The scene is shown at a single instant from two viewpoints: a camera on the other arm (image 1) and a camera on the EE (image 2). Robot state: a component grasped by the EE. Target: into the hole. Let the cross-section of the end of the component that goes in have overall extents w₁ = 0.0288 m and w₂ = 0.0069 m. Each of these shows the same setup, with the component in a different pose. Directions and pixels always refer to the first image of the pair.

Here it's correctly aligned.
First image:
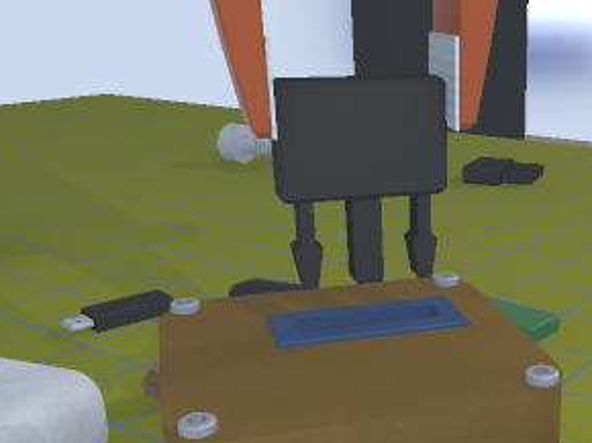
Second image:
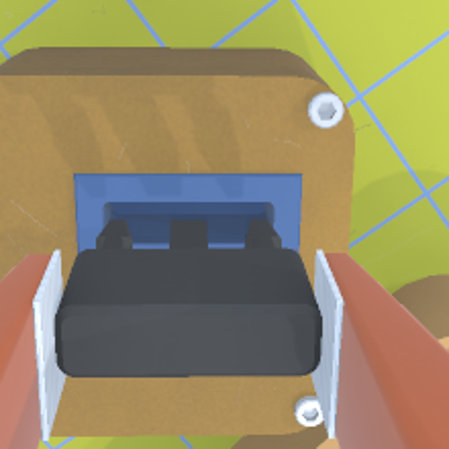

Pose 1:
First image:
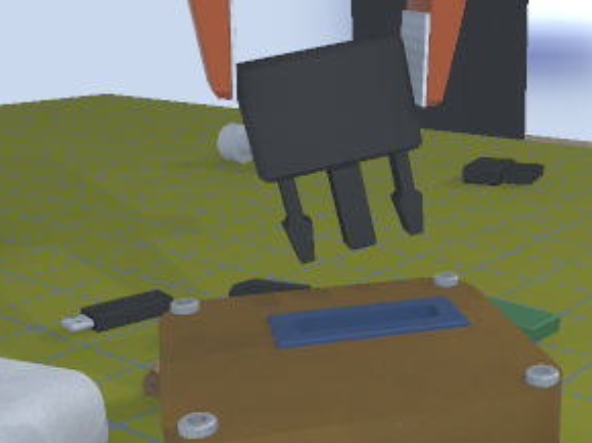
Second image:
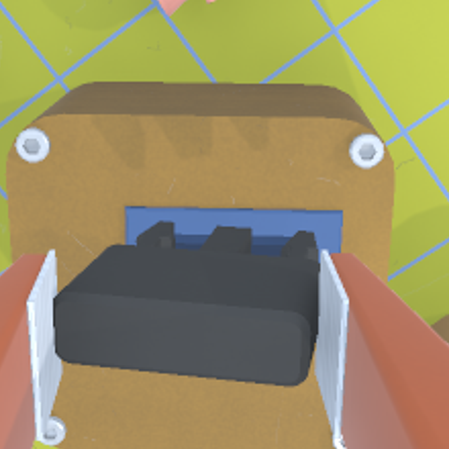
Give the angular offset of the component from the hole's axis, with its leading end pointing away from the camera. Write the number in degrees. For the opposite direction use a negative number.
1

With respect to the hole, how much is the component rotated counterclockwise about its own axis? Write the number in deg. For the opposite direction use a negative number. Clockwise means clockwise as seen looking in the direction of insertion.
0

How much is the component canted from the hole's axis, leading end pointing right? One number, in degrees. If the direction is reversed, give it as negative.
10

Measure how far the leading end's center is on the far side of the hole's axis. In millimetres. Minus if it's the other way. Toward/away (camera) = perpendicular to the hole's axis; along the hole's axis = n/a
6.5

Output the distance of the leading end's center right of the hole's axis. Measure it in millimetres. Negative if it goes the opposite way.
-0.9

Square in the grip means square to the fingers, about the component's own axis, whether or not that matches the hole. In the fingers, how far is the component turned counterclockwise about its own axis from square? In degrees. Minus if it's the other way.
0

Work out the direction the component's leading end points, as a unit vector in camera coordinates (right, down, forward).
[0.16, 0.90, 0.40]

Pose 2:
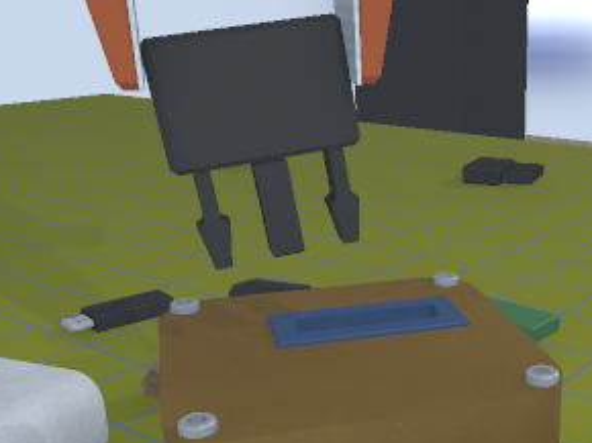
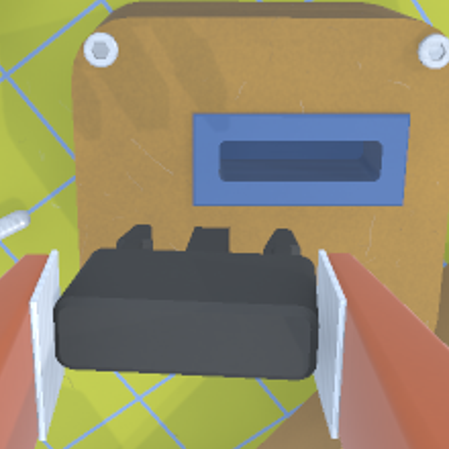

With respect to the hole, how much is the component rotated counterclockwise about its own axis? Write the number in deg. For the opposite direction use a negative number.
0

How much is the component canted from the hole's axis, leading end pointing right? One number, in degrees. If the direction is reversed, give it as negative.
7

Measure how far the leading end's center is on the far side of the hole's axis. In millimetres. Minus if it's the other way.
-12.3

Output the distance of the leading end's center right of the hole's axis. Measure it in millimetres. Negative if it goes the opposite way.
-14.6

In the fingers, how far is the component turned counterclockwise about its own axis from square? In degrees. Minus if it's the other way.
0

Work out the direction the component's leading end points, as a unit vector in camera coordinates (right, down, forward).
[0.12, 0.92, 0.37]
